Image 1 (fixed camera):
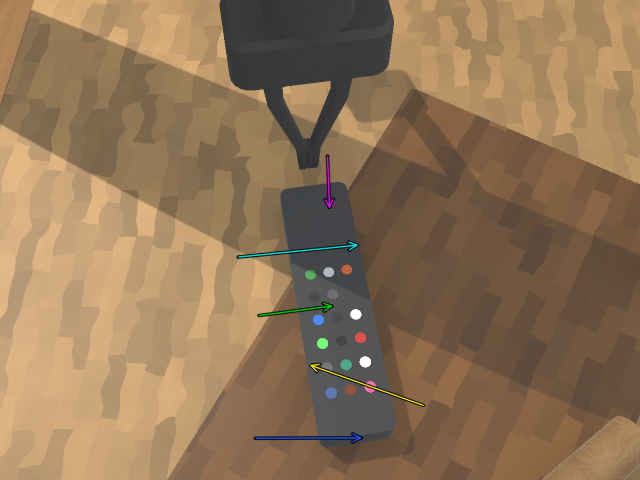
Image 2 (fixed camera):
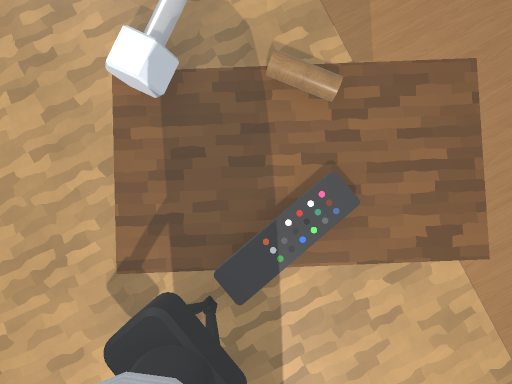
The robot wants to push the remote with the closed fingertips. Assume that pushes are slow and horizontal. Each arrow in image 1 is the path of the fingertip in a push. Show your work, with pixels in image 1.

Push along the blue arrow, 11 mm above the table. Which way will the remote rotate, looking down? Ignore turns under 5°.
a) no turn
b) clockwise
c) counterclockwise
Center of mass: [333, 305]
Path: [255, 438] to [360, 437]
Looking along the push, its line passes 86 mm right of the center of mass.
Pushing on the right turns it counterclockwise.
Answer: c
